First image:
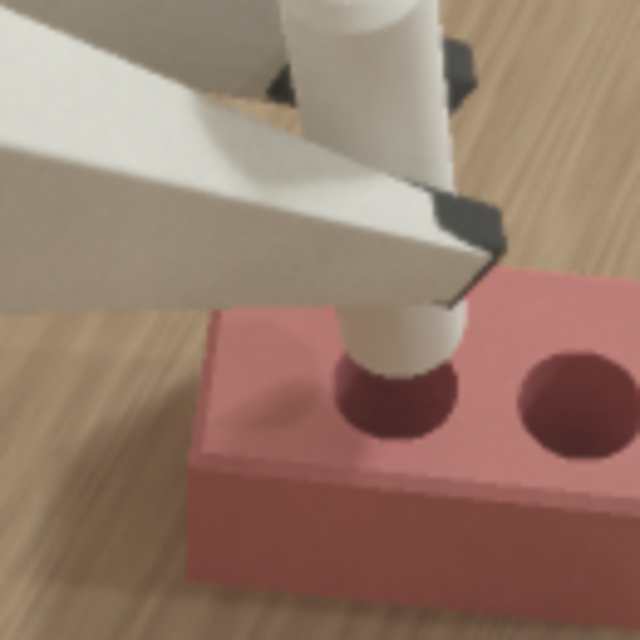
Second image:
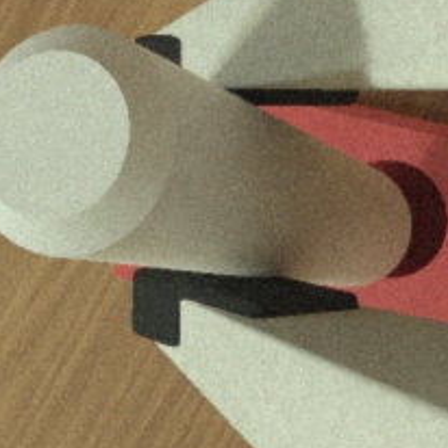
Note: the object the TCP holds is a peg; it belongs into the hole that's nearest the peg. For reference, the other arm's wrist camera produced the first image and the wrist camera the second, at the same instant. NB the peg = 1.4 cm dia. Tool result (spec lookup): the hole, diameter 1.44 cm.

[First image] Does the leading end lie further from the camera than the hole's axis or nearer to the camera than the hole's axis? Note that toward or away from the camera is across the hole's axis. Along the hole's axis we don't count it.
Further
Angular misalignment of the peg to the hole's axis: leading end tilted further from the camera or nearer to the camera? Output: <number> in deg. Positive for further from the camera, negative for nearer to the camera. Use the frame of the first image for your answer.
7
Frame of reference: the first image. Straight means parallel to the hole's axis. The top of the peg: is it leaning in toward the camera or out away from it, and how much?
In toward the camera, 7 degrees
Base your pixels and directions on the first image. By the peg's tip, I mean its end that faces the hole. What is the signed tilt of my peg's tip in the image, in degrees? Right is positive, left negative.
6°
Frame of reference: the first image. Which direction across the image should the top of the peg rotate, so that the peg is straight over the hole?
Right
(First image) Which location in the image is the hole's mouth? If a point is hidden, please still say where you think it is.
(394, 385)
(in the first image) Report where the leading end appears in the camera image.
(402, 327)
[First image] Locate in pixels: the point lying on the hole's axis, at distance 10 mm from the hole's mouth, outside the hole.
(400, 339)
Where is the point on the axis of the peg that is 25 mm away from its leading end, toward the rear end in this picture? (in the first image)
(387, 220)
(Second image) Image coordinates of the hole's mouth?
(388, 218)
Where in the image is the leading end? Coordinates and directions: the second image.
(351, 225)
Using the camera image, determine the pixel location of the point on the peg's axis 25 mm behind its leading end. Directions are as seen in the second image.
(290, 206)
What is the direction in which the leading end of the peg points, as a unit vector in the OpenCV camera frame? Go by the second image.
[0.45, 0.19, 0.87]
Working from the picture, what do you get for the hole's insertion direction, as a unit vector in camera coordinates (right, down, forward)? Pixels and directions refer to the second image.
[0.57, 0.10, 0.81]
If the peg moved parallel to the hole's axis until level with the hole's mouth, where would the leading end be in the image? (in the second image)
(386, 224)
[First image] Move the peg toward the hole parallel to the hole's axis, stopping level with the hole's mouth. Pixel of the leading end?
(395, 379)
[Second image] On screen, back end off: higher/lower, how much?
Higher, 4°
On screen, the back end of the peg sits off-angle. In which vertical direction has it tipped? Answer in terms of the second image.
Up
